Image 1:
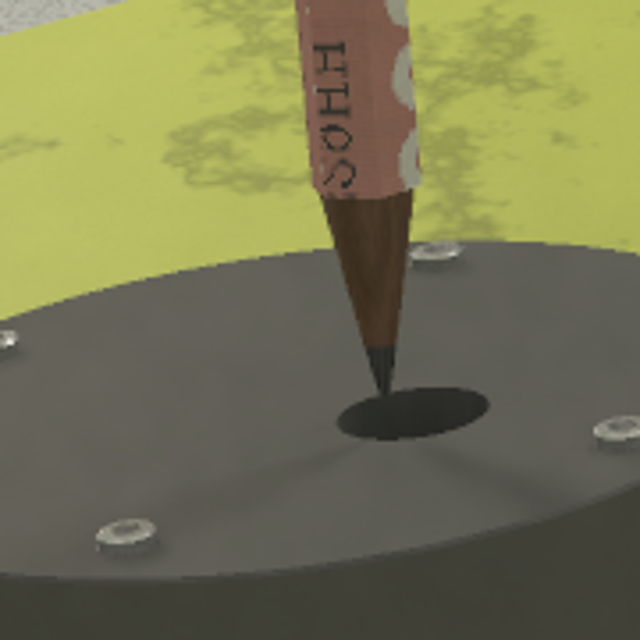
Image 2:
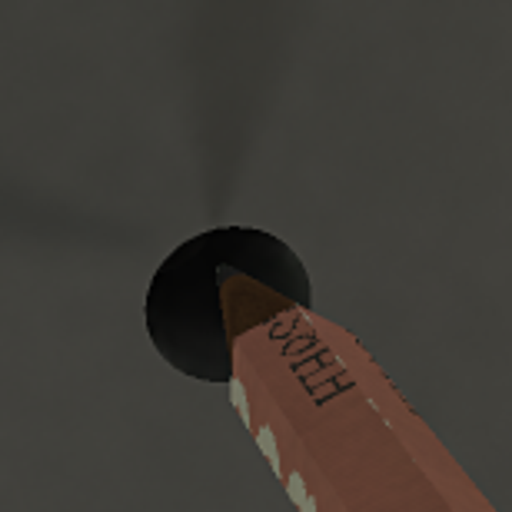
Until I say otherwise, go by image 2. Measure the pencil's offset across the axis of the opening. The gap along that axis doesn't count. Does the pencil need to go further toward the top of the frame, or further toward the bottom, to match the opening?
Further toward the bottom
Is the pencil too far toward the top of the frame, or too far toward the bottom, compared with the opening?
Too far toward the top
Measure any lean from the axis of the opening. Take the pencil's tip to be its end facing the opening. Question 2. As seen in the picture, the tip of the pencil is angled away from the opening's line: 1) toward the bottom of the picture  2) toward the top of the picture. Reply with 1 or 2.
2
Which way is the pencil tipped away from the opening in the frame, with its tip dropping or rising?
rising
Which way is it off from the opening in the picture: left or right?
Left
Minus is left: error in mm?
-2 mm
